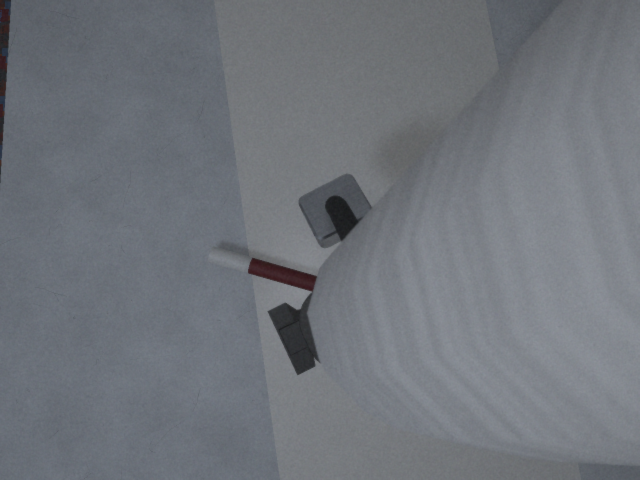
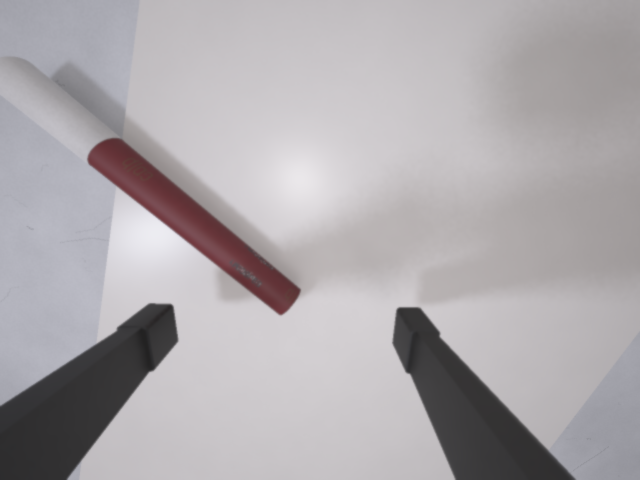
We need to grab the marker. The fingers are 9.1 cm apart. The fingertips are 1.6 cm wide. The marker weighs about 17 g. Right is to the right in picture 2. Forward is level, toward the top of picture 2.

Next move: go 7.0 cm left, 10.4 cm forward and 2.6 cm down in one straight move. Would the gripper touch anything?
Yes.
